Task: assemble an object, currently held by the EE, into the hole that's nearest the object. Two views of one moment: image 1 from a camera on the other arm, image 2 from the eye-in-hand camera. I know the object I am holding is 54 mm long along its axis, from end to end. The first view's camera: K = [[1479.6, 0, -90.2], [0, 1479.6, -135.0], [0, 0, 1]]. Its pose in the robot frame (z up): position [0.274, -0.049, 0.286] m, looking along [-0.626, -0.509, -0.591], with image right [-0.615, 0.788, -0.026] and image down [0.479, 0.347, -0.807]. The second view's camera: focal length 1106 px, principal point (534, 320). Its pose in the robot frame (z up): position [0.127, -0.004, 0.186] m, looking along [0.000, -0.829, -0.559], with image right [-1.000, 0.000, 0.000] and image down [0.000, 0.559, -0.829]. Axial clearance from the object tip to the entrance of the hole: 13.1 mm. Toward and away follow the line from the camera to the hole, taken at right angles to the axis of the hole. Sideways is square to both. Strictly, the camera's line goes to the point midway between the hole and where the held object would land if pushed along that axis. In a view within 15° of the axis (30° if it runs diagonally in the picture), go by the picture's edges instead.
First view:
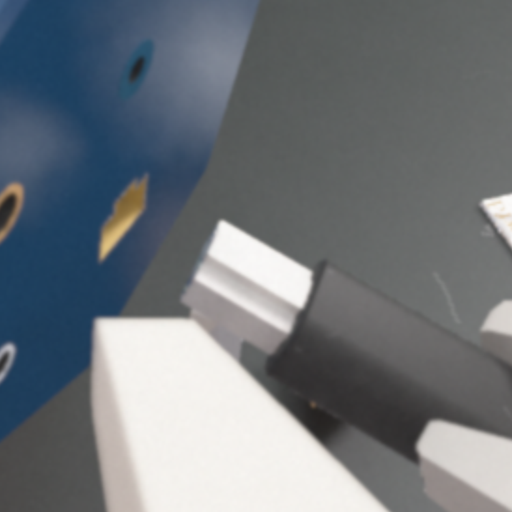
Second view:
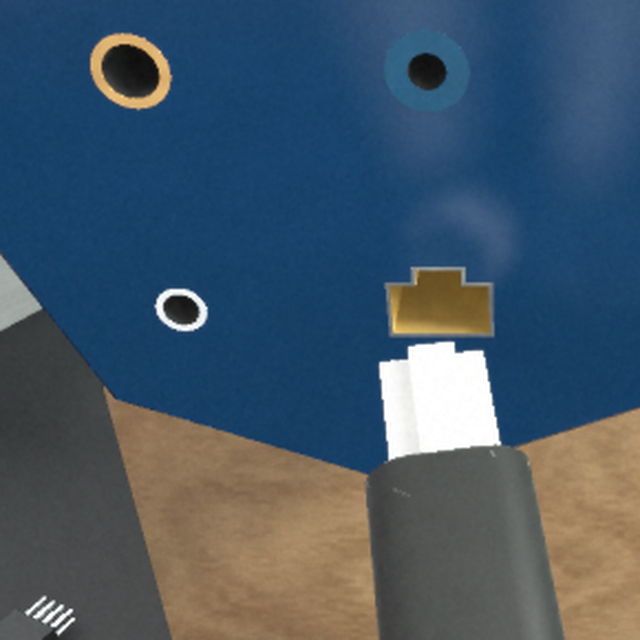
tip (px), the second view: (432, 372)

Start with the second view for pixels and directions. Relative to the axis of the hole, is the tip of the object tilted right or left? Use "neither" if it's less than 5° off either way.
left

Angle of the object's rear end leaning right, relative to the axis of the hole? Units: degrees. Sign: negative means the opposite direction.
12
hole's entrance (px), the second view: (440, 309)
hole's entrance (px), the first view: (123, 218)

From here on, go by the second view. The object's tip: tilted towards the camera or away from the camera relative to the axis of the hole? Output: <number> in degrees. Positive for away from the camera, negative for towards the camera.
-15

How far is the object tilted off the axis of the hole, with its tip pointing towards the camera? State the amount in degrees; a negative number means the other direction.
15
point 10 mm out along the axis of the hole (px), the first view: (181, 249)
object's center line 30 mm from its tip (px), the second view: (467, 615)
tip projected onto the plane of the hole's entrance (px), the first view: (123, 218)

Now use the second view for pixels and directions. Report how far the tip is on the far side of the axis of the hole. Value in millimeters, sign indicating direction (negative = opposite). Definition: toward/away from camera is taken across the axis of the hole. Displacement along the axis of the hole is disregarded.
0.0
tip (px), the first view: (200, 259)
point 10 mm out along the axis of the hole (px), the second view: (434, 356)
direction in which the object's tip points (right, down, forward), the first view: [-0.86, -0.47, 0.21]
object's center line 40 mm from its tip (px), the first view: (454, 408)
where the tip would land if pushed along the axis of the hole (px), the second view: (440, 309)
